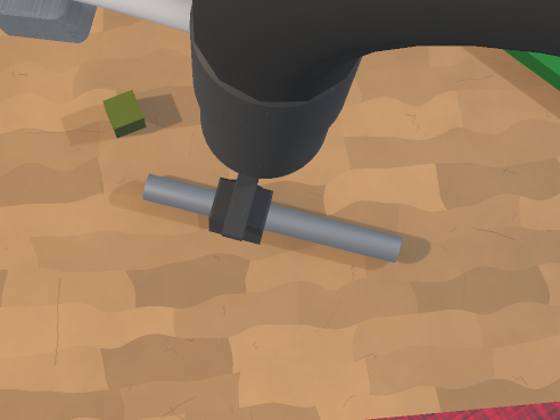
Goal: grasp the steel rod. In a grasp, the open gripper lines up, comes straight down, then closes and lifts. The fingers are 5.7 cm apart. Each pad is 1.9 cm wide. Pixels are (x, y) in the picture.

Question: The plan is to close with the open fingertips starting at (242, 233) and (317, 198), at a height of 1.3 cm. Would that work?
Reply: No
